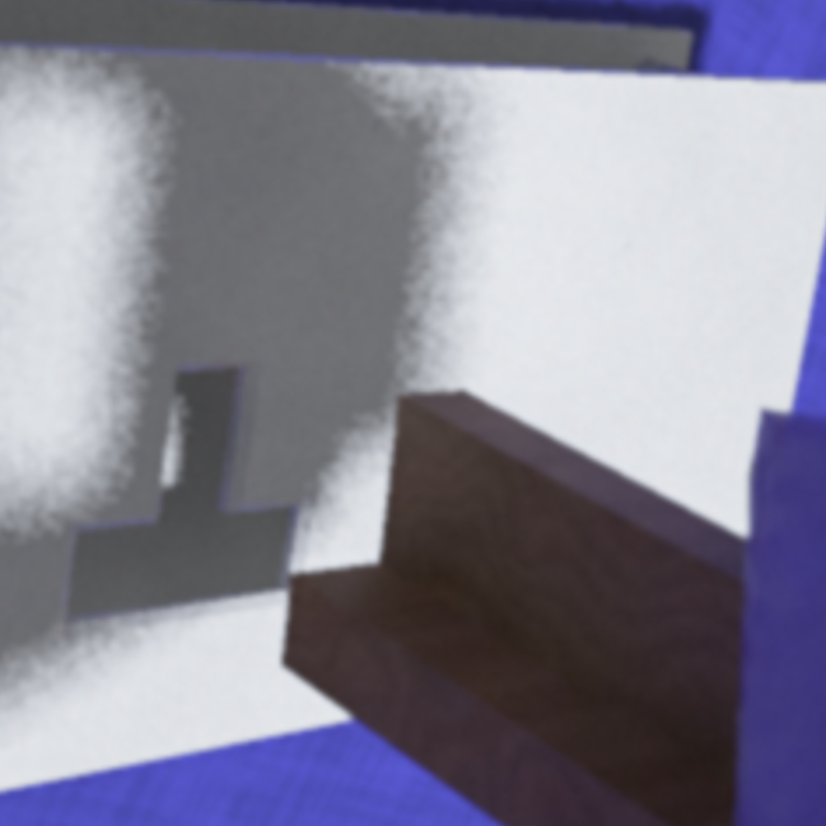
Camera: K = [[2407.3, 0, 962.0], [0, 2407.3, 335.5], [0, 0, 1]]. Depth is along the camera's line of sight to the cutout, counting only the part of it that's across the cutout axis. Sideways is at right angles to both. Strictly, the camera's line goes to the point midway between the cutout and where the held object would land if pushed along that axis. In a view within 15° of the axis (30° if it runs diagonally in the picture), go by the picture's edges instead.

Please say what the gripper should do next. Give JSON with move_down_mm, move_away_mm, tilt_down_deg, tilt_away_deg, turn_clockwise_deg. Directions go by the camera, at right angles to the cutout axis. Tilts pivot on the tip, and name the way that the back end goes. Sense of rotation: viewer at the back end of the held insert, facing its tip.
{"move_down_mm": 6.7, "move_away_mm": 4.7, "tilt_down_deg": -1, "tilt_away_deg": 4, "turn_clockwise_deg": 1}
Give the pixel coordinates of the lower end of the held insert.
[415, 520]
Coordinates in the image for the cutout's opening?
[201, 492]
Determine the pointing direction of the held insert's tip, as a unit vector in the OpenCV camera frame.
[-0.70, -0.28, 0.66]
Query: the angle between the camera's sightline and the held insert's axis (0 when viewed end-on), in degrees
39 deg
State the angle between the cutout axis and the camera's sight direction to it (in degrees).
39 deg
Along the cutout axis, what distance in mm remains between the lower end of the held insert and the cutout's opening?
28.6 mm
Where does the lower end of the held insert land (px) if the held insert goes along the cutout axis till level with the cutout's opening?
[207, 401]
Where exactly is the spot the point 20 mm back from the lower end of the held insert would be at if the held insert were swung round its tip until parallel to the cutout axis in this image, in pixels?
[585, 617]
